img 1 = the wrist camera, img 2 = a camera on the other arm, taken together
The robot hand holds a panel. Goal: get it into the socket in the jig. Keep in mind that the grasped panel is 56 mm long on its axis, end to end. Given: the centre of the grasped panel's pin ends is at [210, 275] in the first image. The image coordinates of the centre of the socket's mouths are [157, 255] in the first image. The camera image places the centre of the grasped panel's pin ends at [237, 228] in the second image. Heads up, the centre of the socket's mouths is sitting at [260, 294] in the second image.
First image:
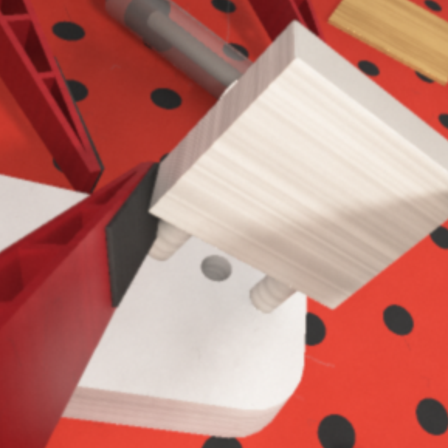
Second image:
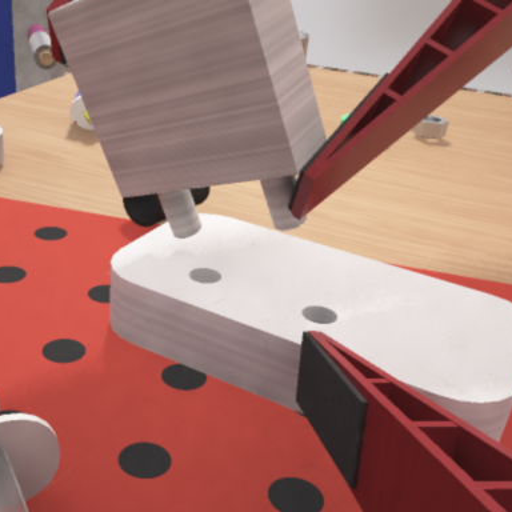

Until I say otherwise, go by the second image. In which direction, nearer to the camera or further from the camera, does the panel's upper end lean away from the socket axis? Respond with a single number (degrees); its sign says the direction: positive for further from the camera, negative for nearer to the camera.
0
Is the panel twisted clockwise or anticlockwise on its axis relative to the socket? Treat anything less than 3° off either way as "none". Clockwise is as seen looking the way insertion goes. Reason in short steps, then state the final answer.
Across its bottom, its midline runs from [177, 233] to [305, 223]
Matched to the socket, that would run from [176, 234] to [306, 222]
So it's rolled about 1° clockwise
Answer: none
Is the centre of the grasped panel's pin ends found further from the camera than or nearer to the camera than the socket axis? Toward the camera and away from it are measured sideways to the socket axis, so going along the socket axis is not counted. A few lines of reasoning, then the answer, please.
The second image: bottom at [237, 228], socket at [260, 294]
The first image: bottom at [210, 275], socket at [157, 255]
Let g be the gap along the axis, d the offset away from the second image's camera, and s the offset to the right in the second image
s ≈ -6.9 mm
In the second image it looks 14.0 mm out along the axis: 0.88 g + 0.48 d + 0.01 s = 14.0
In the first image it looks -1.3 mm out along the axis: 0.57 g - 0.73 d - 0.38 s = -1.3
Solving: g = 9.2 mm, d = 12.5 mm
Answer: Further
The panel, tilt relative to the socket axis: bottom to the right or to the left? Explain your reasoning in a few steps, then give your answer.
Bottom at [237, 228]
30 mm back along its center line: [194, 101]
If it were straight, that would be at [252, 94]
The difference has a component of 57.6 px to the left
At about 4.82 px/mm, that's 57.6 / 4.82 = 12.0 mm
Its upper end leans asin(12.0 / 30) = 24° that way, so its bottom points to the right
Answer: Right
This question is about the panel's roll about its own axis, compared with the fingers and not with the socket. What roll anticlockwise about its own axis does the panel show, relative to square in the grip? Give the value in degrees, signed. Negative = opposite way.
+4
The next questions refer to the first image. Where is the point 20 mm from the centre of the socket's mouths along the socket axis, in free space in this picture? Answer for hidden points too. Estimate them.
[174, 203]
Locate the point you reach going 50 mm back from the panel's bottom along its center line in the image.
[367, 131]
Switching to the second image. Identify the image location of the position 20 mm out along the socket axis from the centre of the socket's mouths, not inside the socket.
[272, 208]
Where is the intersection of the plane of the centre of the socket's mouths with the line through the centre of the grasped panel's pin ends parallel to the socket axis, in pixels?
[232, 265]
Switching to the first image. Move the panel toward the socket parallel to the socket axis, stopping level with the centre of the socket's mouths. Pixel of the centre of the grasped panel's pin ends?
[200, 297]
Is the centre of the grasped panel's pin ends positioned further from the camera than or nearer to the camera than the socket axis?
Nearer
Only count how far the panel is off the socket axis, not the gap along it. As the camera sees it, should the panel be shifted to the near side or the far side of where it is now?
the far side
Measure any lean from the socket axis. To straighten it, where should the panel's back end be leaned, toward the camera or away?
It should be leaned toward the camera.
